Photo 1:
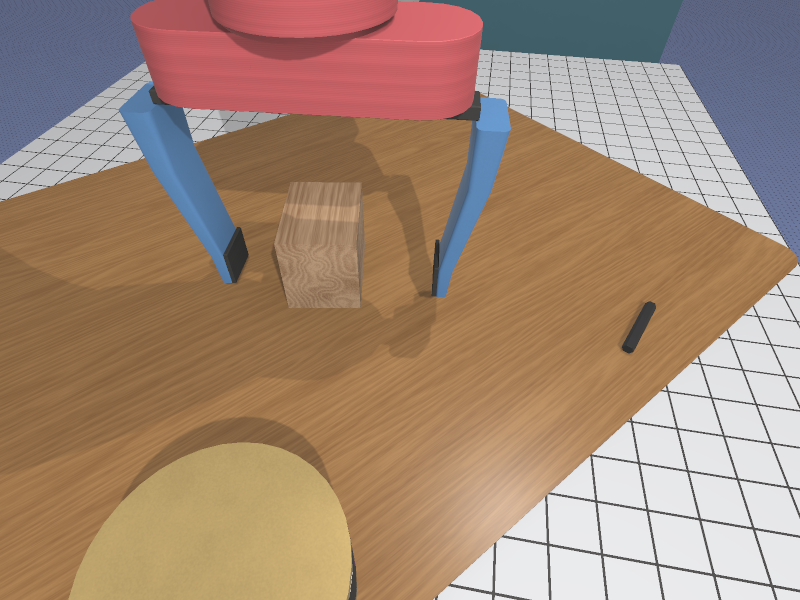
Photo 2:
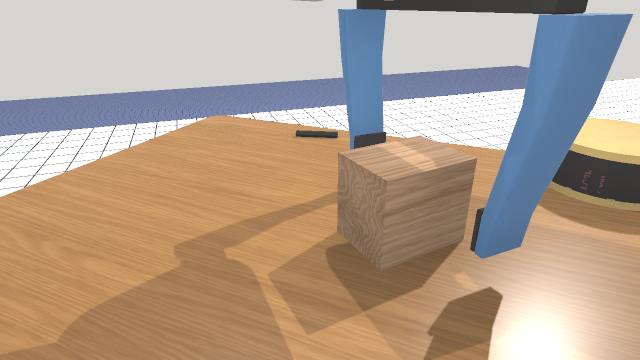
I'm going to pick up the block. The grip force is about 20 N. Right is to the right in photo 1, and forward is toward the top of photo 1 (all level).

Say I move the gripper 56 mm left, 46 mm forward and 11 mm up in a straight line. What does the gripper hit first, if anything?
The block
